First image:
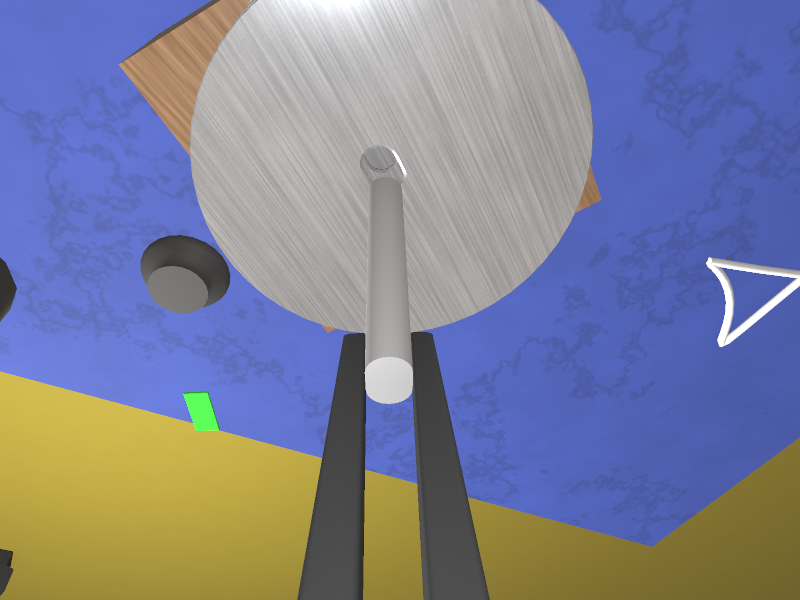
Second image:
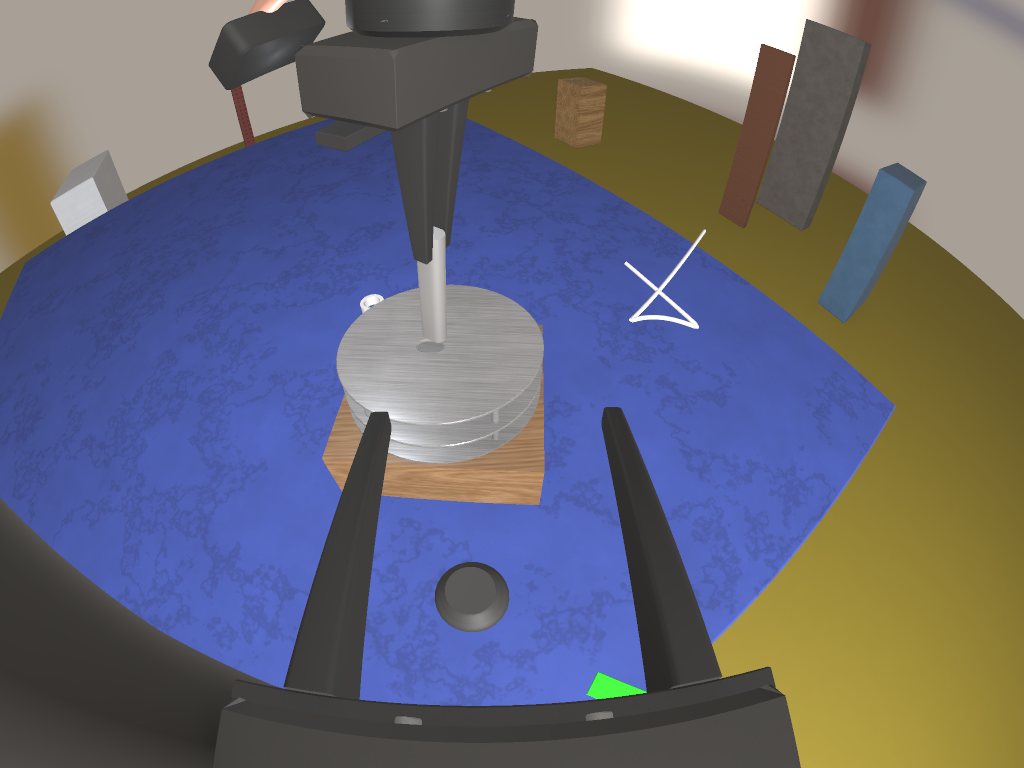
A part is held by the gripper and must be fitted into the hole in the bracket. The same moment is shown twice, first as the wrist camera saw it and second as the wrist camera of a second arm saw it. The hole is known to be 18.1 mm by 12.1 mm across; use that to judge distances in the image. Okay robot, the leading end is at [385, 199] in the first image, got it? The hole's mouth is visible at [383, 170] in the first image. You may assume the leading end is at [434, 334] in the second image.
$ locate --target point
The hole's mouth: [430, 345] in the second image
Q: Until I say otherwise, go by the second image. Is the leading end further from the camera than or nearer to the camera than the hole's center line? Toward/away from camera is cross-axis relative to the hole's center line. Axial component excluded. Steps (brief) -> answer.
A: The second image: leading end at [434, 334], hole at [430, 345]
The first image: leading end at [385, 199], hole at [383, 170]
Let g be the gap along the axis, d the offset away from the second image's camera, and s the offset to the right in the second image
s ≈ 3.8 mm
In the second image it looks 6.9 mm out along the axis: 0.76 g + 0.65 d - 0.01 s = 6.9
In the first image it looks -1.4 mm across the axis (right is positive): 0.87 d + 0.5 s = -1.4
Solving: g = 12.4 mm, d = -3.8 mm
So: Nearer
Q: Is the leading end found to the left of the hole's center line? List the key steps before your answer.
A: Leading end at [434, 334], hole at [430, 345]
Gap along the axis ≈ 12.4 mm
Pushed straight in, it lands at [436, 348]
Its miss has a component of 5.5 px to the right
Scale that way ≈ 1.45 px/mm
Offset = 5.5 / 1.45 = 3.8 mm
So: No
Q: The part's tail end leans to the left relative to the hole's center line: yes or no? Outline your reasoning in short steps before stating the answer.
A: Leading end at [434, 334]
50 mm back along its center line: [431, 277]
If it were straight, that would be at [427, 270]
The difference has a component of 3.4 px to the right
At about 1.69 px/mm, that's 3.4 / 1.69 = 2.0 mm
Its tail end leans asin(2.0 / 50) = 2° that way, so its leading end points to the left
So: No
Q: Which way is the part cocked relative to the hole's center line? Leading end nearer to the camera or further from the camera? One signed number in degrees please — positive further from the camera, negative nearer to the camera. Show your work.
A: If it were straight, the part would be seen about 51° from end-on
It's seen about 43° from end-on
Its tail end leans 51 - 43 = 8° nearer to the camera, so its leading end points further from the camera
So: +8
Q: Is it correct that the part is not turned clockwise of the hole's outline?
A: No
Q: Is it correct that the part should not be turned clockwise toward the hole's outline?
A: Yes
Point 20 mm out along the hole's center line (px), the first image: [388, 193]
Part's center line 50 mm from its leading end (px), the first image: [387, 293]
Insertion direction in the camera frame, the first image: [-0.11, -0.57, 0.82]
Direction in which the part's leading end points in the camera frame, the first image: [-0.03, -0.67, 0.74]
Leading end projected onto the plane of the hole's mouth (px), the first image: [382, 184]
